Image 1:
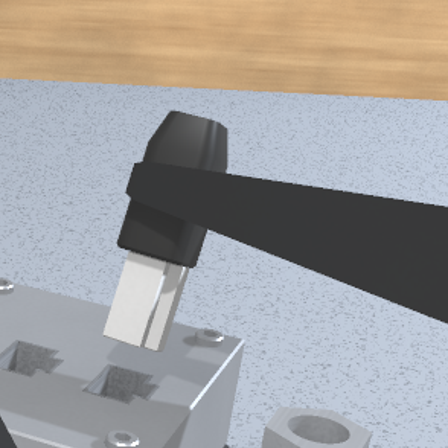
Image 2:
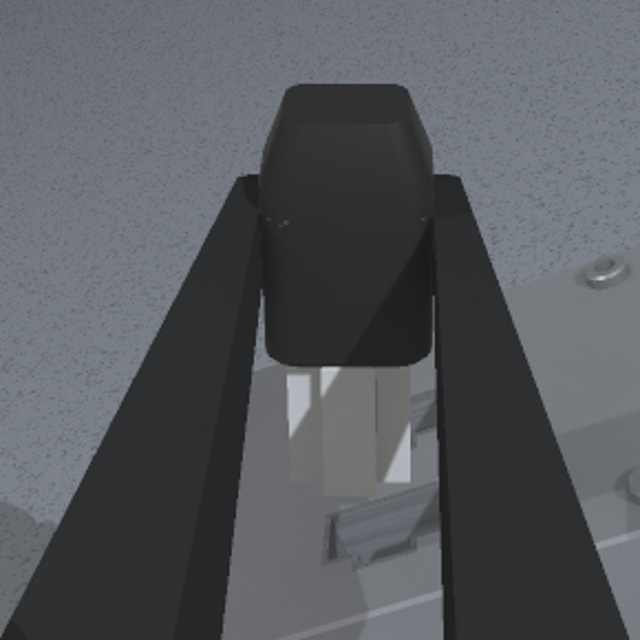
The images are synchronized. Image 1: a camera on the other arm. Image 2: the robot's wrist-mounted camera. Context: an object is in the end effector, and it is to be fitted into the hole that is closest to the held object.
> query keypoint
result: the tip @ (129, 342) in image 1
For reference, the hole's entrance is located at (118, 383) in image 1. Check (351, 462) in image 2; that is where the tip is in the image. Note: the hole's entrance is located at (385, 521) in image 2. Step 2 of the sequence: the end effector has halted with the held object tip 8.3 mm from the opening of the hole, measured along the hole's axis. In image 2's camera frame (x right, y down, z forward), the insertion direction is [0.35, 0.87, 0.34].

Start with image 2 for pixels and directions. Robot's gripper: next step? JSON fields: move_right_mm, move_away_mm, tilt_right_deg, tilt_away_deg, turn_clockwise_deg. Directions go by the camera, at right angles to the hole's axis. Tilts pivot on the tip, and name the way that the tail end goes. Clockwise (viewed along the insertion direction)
{"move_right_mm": 0.6, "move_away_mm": 0.8, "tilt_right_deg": -19, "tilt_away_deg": 10, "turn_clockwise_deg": 0}
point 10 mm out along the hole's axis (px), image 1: (125, 331)
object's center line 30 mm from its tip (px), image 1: (182, 172)
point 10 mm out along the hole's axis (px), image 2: (349, 442)
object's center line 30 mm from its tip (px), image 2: (347, 194)
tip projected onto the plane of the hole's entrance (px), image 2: (381, 528)
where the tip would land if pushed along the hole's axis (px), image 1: (122, 385)
